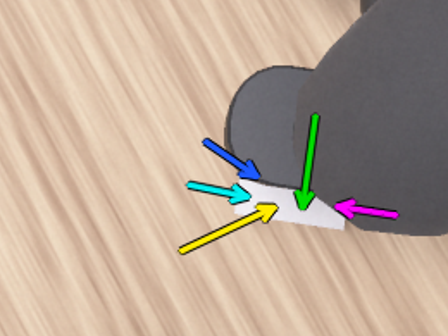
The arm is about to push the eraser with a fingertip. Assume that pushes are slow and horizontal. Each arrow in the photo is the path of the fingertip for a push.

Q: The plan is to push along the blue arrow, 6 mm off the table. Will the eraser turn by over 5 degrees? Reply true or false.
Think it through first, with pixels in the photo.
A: The push goes from (205, 141) to (256, 176).
In the photo, it goes mostly right.
The center of mass is at (291, 199).
The push's line passes through the center of mass.
Pushing right, through the center of mass, slides it with almost no turn.
Answer: false
